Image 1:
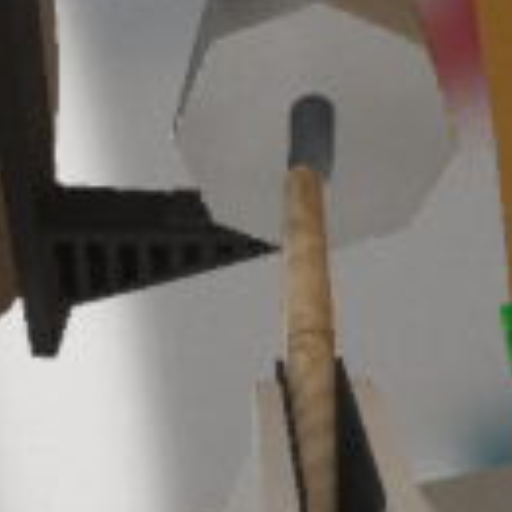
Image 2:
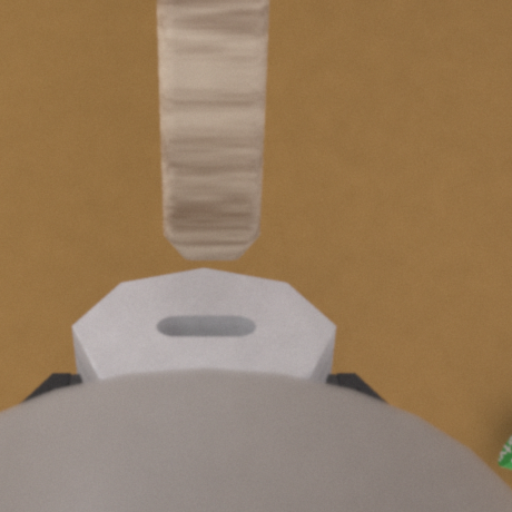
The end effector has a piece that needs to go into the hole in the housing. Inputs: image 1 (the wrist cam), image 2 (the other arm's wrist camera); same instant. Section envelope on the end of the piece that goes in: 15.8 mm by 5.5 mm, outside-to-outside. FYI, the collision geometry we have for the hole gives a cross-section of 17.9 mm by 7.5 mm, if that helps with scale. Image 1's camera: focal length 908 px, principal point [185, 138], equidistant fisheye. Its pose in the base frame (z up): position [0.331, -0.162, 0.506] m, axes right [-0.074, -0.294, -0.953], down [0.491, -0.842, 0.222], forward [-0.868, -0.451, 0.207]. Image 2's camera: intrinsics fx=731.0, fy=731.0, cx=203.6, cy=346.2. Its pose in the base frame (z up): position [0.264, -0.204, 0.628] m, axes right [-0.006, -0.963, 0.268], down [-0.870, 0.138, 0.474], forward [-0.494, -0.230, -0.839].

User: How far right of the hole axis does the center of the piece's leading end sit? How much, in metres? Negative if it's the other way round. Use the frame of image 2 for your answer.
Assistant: +0.0009
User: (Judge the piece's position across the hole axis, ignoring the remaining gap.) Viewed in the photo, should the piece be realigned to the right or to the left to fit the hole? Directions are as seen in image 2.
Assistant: Left
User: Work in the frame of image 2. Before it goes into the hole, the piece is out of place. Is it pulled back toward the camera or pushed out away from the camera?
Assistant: Pulled back
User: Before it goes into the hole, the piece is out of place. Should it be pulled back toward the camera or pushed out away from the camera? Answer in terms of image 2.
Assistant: Pushed out
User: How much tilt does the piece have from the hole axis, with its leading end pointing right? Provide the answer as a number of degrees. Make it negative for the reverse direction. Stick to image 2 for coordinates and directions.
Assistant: 0
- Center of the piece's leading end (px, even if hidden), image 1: [300, 196]
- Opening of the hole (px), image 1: [311, 143]
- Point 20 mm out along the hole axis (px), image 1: [312, 213]
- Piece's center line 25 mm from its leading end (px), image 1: [305, 305]
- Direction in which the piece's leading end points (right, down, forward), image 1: [0.08, -0.50, 0.86]
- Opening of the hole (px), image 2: [206, 326]
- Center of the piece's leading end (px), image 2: [211, 256]
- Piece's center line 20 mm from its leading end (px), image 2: [212, 134]
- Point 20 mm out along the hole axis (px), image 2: [206, 220]
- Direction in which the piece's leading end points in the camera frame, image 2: [0.00, 0.87, 0.50]
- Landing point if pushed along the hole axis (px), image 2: [211, 331]
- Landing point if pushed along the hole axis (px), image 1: [300, 147]
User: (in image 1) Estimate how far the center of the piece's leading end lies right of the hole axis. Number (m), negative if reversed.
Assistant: -0.0018
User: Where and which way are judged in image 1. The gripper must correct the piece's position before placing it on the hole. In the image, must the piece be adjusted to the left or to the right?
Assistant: To the right
